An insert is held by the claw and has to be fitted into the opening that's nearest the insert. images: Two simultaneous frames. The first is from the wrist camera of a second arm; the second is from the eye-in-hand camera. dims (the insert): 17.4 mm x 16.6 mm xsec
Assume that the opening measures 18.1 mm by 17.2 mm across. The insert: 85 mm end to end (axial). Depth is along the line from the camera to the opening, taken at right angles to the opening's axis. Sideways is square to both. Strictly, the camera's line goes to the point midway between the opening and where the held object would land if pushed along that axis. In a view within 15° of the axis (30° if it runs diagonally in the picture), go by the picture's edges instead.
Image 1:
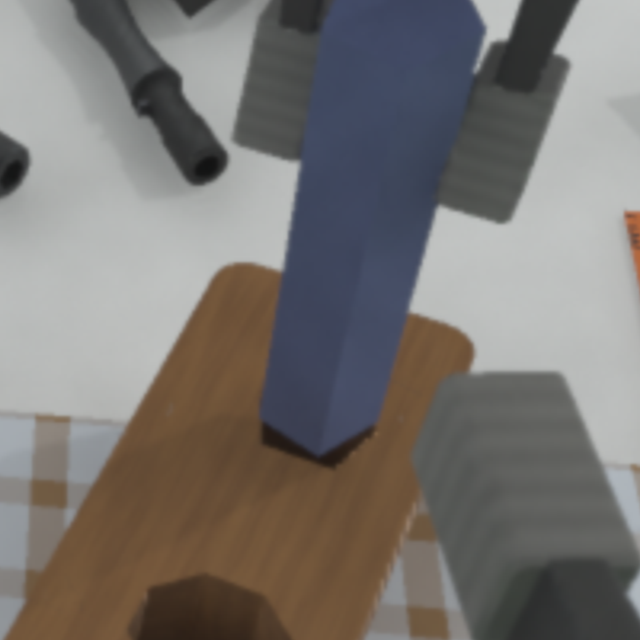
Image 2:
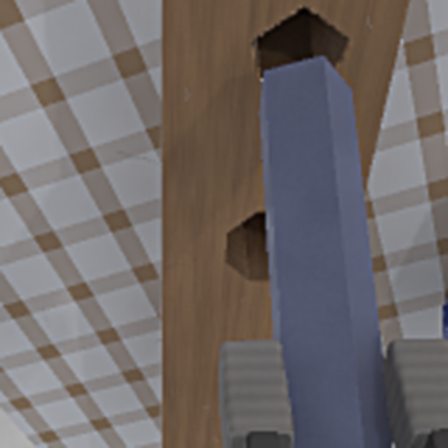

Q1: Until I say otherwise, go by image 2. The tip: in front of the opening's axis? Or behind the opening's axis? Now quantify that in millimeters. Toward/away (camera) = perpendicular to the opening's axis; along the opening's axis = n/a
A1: 2.8 mm behind
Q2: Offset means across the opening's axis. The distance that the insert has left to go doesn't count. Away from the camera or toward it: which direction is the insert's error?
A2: Away from the camera.
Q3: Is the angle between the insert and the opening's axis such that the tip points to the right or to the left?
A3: Right
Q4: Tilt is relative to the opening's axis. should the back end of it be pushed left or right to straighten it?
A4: right
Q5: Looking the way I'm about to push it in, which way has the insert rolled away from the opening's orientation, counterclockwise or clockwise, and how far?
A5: Clockwise, 16°.
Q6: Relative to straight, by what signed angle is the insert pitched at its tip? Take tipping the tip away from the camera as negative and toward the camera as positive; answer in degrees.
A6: +14°
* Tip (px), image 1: [317, 403]
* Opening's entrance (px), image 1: [313, 422]
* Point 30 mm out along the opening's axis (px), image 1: [355, 277]
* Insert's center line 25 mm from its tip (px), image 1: [337, 311]
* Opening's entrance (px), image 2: [298, 57]
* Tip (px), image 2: [301, 91]
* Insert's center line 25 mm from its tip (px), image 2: [311, 204]
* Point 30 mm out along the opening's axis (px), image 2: [318, 154]
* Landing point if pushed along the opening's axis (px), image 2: [297, 71]
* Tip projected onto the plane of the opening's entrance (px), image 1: [308, 435]
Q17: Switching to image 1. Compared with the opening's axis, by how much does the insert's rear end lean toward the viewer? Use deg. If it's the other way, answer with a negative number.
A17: 15
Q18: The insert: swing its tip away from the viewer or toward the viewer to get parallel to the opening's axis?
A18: Toward
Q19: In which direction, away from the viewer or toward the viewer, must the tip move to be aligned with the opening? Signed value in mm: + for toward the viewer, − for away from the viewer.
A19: -2.9
